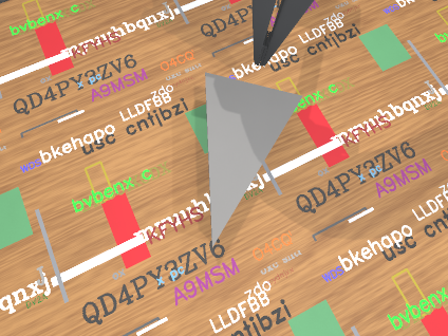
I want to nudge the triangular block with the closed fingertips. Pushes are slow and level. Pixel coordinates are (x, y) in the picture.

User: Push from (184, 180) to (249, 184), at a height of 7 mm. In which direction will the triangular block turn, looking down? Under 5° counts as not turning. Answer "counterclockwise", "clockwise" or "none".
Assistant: counterclockwise

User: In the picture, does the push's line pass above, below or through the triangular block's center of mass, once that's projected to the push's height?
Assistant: Below it

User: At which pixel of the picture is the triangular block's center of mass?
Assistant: (237, 143)

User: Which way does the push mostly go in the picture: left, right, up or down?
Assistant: right
